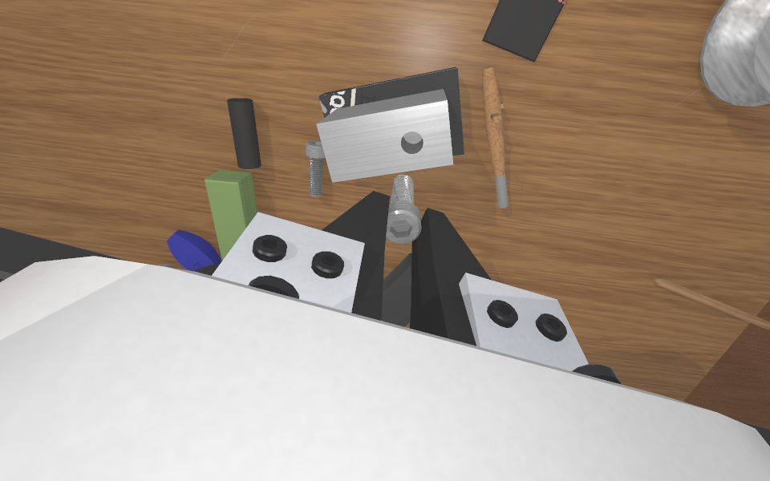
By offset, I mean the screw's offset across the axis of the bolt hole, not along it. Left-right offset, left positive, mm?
0.8 mm
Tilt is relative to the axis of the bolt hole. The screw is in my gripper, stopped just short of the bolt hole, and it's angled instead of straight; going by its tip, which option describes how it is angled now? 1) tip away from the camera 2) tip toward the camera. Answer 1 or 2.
2
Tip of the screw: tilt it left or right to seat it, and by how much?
Right by 2.8°
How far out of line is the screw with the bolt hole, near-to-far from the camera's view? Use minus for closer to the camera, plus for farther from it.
+7.1 mm
